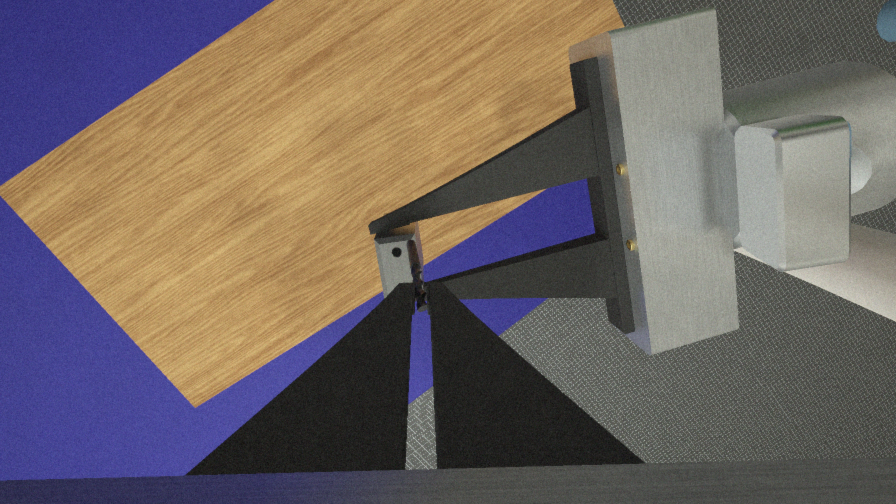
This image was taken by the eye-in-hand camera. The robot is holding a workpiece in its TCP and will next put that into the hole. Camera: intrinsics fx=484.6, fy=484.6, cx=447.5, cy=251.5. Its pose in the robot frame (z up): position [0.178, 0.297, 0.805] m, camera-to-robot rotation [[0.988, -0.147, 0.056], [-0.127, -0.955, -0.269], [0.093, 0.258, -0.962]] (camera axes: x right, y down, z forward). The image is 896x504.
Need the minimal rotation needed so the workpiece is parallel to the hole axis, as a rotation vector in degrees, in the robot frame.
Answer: [-4, -4, 0]

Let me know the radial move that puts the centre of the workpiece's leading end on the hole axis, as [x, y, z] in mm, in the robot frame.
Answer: [-6.5, -3.6, -0.2]

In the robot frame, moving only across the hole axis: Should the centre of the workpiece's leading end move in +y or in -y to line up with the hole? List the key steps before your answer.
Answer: Move right ≈ -6.0 mm, along [0.99, -0.13, 0.04]
Move down in the image ≈ 4.4 mm, along [-0.13, -0.99, 0.00]
y: -6.0 × -0.13 + 4.4 × -0.99 = -3.6 mm
Answer: -y

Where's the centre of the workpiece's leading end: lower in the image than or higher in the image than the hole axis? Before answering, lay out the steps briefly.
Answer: Leading end at [411, 243], hole at [396, 252]
Gap along the axis ≈ 3.3 mm
Pushed straight in, it lands at [411, 241]
Its miss has a component of 10.3 px up in the image
Scale that way ≈ 2.36 px/mm
Offset = 10.3 / 2.36 = 4.4 mm
Answer: Higher

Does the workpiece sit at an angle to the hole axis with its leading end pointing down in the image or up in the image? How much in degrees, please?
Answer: 3 degrees up
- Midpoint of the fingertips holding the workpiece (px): [421, 287]
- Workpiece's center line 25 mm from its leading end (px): [415, 264]
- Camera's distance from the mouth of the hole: 20.1 cm
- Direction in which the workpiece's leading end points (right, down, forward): [-0.13, -0.31, 0.94]
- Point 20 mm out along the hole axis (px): [394, 266]
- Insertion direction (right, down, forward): [-0.05, -0.26, 0.96]
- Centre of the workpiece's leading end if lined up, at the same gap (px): [396, 254]
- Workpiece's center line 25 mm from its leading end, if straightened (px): [409, 261]
